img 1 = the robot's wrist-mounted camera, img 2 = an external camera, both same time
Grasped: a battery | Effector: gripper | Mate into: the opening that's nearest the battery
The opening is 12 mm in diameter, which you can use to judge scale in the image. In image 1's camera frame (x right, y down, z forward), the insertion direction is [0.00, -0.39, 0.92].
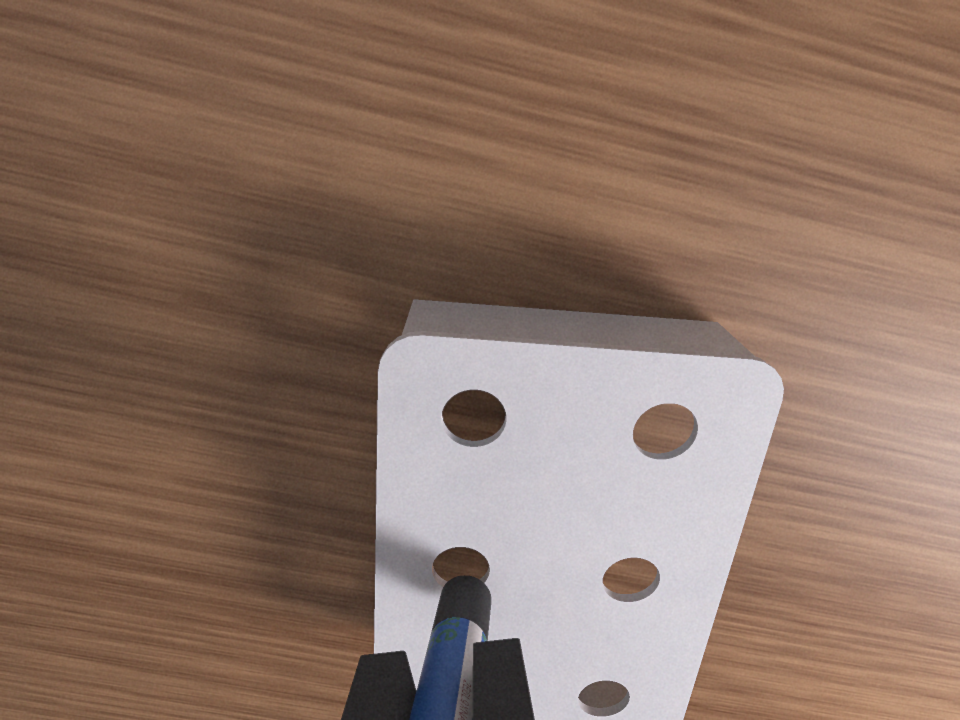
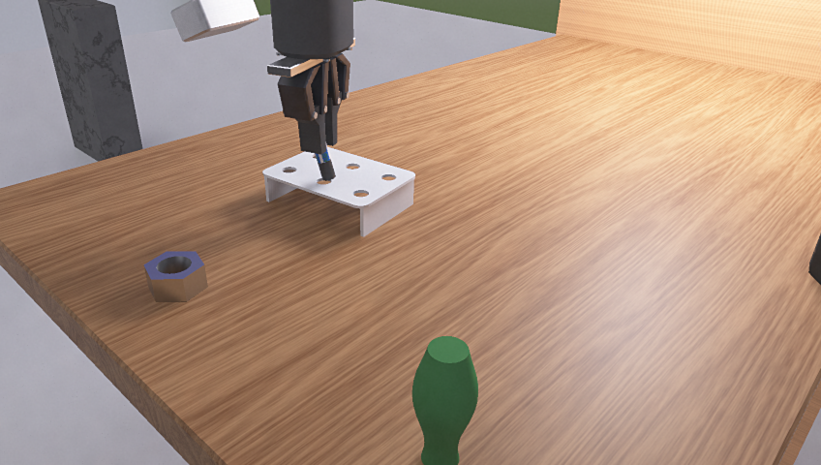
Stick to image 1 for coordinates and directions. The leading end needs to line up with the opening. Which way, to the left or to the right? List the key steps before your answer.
Leading end at (466, 597), opening at (460, 569)
Gap along the axis ≈ 3.1 mm
Pushed straight in, it lands at (466, 586)
Its miss has a component of 6.1 px to the right
Scale that way ≈ 4.8 px/mm
Offset = 6.1 / 4.8 = 1.3 mm
Answer: Left
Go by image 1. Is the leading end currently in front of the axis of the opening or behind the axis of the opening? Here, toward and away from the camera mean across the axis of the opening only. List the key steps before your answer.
Image 1: leading end at (466, 597), opening at (460, 569)
Image 2: leading end at (329, 178), opening at (323, 181)
Let g be the gap along the axis, d the offset away from image 1's camera, and s the offset to the right in image 1
s ≈ 1.3 mm
In image 1 it looks 5.4 mm out along the axis: 0.68 g + 0.74 d - 0.01 s = 5.4
In image 2 it looks 2.1 mm out along the axis: 0.91 g - 0.26 d + 0.33 s = 2.1
Solving: g = 3.1 mm, d = 4.5 mm
Answer: Behind
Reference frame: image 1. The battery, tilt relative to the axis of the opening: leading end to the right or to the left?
Right
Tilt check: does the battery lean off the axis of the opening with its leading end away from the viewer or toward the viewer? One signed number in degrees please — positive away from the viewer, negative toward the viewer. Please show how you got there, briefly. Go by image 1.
If it were straight, the battery would be seen about 45° from end-on
It's seen about 32° from end-on
Its back end leans 45 - 32 = 13° toward the viewer, so its leading end points away from the viewer
Answer: 13
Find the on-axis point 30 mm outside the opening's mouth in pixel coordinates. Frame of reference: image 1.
(456, 703)
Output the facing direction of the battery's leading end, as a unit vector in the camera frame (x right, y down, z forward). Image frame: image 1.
[0.08, -0.17, 0.98]
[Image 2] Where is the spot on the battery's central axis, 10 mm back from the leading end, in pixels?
(325, 166)
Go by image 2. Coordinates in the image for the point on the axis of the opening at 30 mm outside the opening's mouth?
(322, 144)
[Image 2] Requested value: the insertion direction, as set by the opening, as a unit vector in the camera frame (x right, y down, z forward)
[-0.02, 0.87, 0.49]
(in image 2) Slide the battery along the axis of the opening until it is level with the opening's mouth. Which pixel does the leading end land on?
(329, 182)
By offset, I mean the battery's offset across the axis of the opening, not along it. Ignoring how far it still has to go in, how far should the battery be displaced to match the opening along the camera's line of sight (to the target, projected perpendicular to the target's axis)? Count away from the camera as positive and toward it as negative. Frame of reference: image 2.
+1.8 mm
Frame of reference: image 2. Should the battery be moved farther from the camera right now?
Yes
